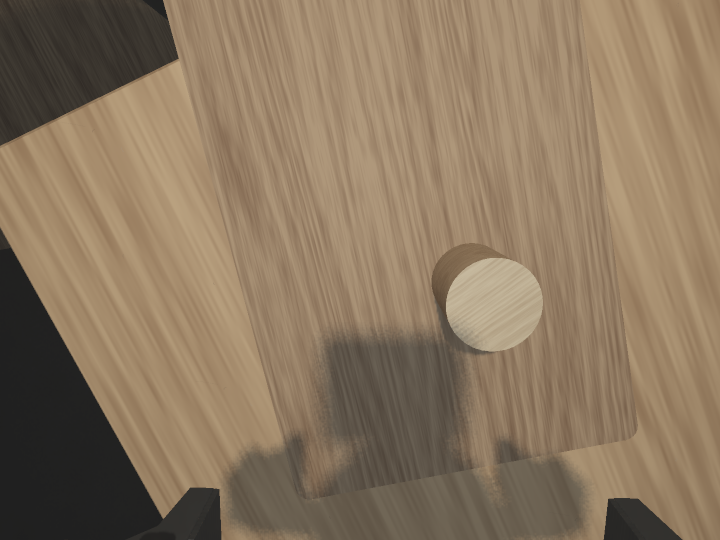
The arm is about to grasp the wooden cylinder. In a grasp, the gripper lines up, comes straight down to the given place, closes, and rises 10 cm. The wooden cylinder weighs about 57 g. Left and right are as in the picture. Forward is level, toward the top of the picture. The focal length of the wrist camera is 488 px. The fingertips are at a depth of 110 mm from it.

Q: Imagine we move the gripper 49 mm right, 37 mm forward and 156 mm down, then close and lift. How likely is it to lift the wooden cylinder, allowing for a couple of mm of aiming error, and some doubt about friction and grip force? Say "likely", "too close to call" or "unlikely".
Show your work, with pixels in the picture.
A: Open fingertips: (399, 260) and (564, 262)
Their height above the table: 32 mm
Way in: clear.
The fingers overlap it by 26 mm from their tips.
Width at the pads: 42 mm
Once gripped, the pads press on it about 20° from head-on.
Weight: about 57 g
Center of mass: (480, 292), 17 mm horizontally from the middle of where it's gripped
The pads can hold that.
Answer: likely

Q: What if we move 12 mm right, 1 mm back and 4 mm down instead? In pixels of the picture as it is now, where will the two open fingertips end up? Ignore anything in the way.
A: (279, 520) and (649, 530)

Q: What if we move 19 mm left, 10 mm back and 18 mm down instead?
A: (172, 511) and (494, 519)
